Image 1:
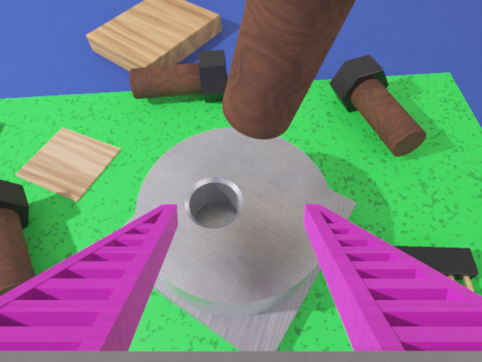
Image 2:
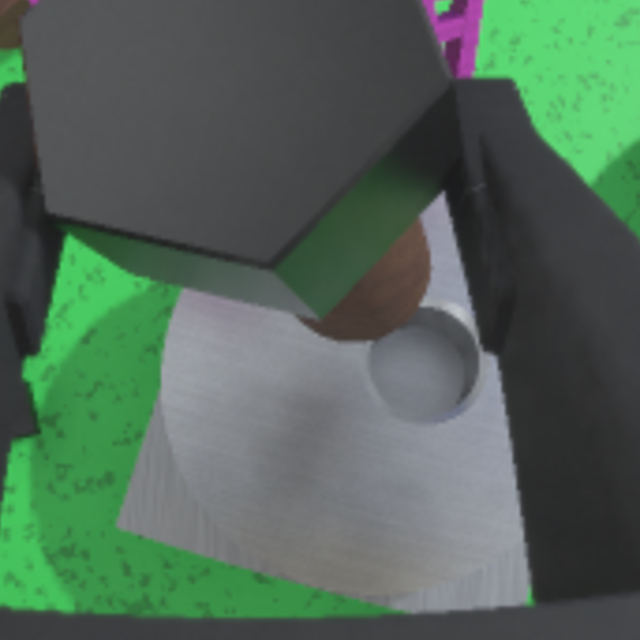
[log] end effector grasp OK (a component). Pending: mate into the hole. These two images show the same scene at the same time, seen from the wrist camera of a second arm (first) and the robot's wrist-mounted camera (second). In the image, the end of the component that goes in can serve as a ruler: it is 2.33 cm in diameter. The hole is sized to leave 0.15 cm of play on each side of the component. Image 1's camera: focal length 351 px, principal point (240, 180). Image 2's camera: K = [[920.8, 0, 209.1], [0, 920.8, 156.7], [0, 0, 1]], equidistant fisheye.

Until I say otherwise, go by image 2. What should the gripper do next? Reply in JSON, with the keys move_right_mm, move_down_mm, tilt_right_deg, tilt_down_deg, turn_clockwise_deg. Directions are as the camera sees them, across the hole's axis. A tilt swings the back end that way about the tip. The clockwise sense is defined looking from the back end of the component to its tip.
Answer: {"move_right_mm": 19.6, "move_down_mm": 2.7, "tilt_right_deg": 11, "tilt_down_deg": 0, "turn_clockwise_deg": 0}
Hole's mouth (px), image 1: (214, 201)
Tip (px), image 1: (257, 109)
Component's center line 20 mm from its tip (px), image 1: (275, 62)
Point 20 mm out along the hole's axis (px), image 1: (211, 181)
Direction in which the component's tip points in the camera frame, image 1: [-0.20, 0.48, 0.85]
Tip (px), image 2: (355, 267)
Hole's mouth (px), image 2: (425, 360)
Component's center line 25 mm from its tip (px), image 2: (324, 219)
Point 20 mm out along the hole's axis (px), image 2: (436, 344)
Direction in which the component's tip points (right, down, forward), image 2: [0.30, 0.36, 0.88]
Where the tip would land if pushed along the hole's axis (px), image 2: (340, 352)
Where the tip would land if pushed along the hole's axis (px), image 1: (249, 215)
